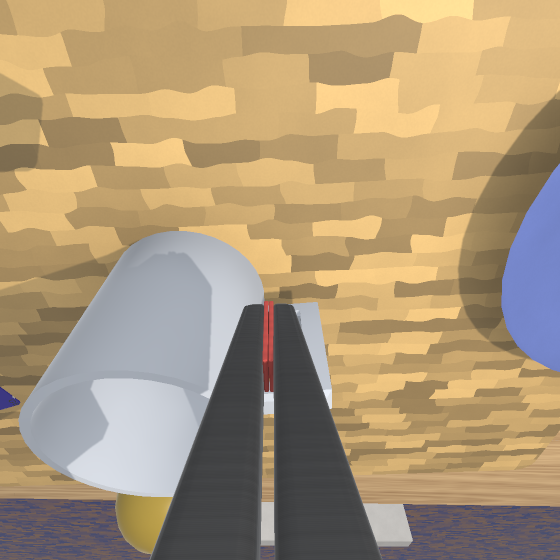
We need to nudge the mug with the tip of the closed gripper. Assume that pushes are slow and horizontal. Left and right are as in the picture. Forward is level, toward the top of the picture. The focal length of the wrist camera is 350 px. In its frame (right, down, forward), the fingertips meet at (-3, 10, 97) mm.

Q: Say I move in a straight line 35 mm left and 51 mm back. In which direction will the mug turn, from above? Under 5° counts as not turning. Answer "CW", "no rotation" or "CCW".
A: no rotation

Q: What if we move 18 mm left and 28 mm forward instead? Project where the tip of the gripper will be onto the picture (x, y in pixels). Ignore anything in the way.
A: (186, 224)

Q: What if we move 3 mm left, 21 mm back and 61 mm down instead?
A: (264, 260)
